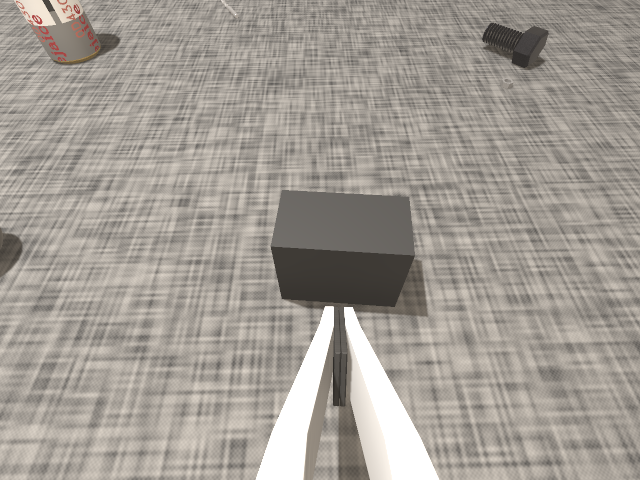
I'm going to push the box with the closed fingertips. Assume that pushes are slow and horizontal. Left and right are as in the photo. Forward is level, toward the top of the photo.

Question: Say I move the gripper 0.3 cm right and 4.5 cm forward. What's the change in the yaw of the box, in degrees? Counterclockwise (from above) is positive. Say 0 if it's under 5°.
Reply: 0

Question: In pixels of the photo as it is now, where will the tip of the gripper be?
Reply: [341, 249]

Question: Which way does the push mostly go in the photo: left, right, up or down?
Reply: up

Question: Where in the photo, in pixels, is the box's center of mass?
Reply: [341, 251]

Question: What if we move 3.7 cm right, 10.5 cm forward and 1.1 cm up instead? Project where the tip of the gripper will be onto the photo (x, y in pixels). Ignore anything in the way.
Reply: [393, 159]

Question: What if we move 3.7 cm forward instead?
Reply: [335, 262]
